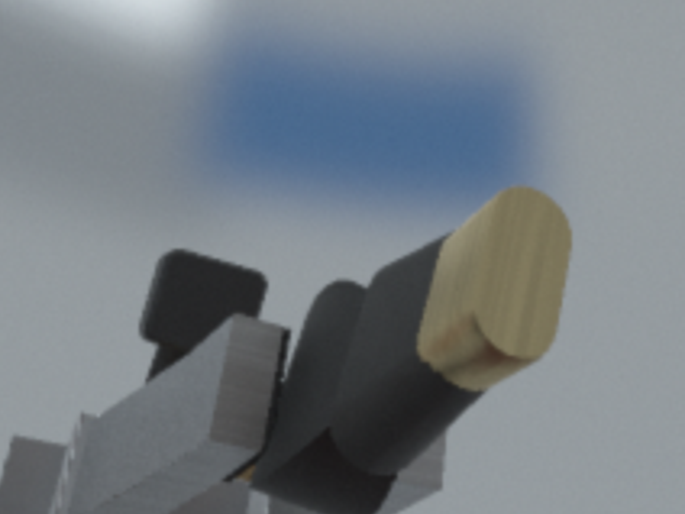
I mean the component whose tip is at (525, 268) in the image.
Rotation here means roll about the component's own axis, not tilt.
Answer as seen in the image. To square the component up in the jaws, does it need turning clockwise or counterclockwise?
counterclockwise
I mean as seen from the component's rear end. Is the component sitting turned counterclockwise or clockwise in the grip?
counterclockwise
